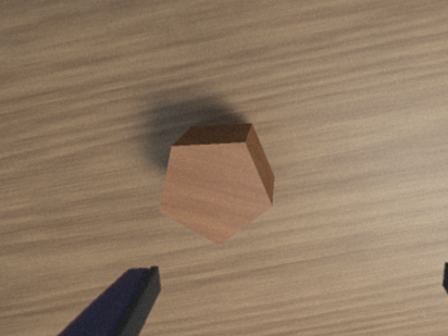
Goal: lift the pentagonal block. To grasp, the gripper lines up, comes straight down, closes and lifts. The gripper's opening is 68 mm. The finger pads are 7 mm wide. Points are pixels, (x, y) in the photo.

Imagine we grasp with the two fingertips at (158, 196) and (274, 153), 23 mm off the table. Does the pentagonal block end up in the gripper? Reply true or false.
true
